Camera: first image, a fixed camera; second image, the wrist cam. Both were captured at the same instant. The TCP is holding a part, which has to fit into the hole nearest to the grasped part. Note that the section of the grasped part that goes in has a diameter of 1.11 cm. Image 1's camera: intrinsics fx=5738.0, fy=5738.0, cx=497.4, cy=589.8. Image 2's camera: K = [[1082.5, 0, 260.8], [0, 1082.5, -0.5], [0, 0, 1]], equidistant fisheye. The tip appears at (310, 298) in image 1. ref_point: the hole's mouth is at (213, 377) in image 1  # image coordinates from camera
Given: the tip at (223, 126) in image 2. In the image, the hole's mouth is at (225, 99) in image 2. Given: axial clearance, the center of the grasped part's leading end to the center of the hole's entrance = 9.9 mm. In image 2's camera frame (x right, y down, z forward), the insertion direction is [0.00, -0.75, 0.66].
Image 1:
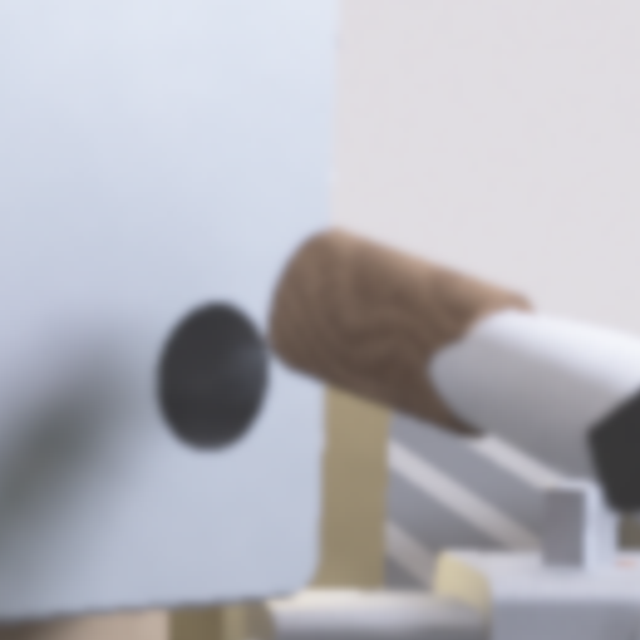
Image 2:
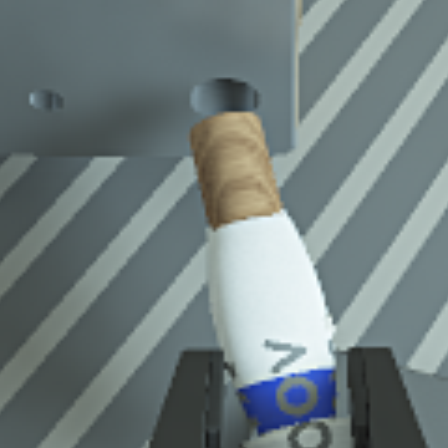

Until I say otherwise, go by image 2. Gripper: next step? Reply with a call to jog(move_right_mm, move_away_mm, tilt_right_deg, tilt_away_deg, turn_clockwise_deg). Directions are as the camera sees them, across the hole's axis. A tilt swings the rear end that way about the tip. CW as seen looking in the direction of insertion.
jog(0.1, 6.6, -14, -12, 0)
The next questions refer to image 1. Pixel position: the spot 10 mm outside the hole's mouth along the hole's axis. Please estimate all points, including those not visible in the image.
(304, 389)
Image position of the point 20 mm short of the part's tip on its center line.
(536, 382)
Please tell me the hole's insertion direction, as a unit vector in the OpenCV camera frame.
[-0.69, -0.12, 0.71]
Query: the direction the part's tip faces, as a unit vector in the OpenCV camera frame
[-0.81, -0.32, 0.49]
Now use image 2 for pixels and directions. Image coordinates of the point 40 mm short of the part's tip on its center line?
(286, 383)
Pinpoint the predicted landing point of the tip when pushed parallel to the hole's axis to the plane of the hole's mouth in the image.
(225, 74)
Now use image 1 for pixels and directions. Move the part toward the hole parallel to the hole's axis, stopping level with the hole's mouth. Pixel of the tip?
(220, 287)
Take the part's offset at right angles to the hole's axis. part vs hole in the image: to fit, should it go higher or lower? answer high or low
low
